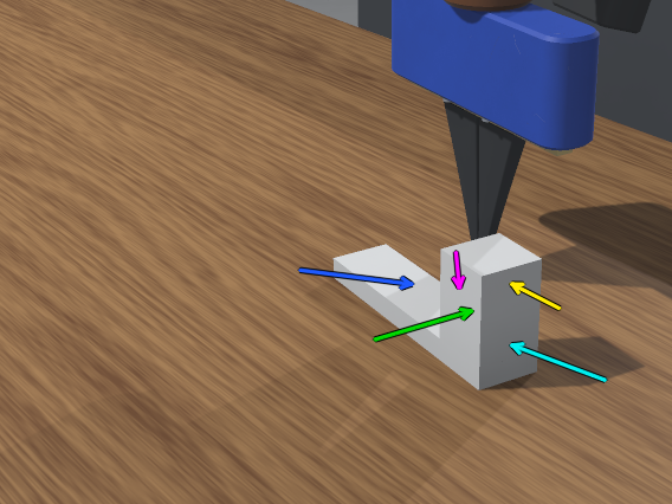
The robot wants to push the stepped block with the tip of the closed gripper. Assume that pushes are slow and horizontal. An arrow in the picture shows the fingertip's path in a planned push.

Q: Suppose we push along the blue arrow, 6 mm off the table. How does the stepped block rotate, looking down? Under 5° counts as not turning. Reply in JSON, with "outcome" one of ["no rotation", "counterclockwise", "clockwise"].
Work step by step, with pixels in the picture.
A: The push goes from [300, 270] to [411, 284].
In the picture, it goes mostly right.
The center of mass is at [457, 305]. Projected to the push's height, it's at [457, 332].
The push's line passes above the center of mass.
Pushing right, above the center of mass, turns it clockwise.
Answer: {"outcome": "clockwise"}
